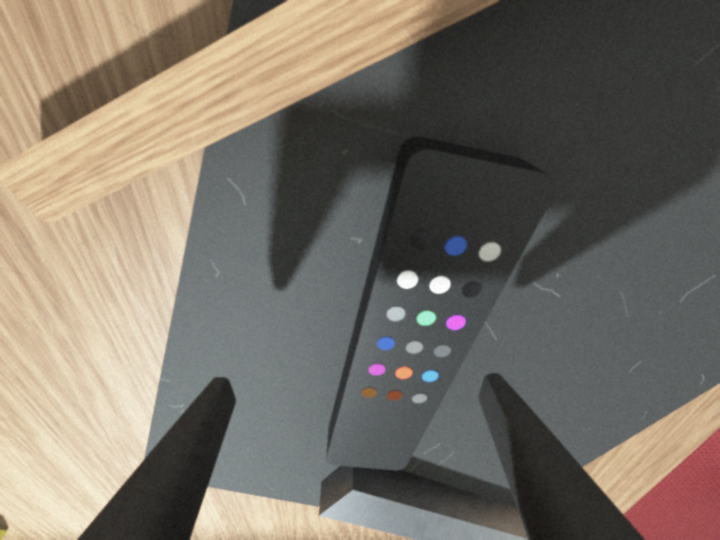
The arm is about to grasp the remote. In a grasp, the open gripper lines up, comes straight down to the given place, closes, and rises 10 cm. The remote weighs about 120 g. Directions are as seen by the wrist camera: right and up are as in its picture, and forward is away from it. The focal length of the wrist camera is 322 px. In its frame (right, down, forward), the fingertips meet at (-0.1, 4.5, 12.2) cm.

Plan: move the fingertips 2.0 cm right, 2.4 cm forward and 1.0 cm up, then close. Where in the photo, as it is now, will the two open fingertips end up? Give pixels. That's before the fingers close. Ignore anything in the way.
(297, 347) and (505, 345)

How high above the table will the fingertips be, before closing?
0.9 cm

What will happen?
It's held firmly, and lifts cleanly.

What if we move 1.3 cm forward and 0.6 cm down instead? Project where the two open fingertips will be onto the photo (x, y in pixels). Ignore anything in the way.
(245, 392) and (469, 389)

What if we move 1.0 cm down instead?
(232, 414) and (481, 411)

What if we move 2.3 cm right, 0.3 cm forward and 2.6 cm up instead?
(296, 320) and (538, 317)

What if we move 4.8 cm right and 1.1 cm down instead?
(360, 417) and (608, 414)

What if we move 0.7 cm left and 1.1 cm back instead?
(199, 401) and (472, 397)
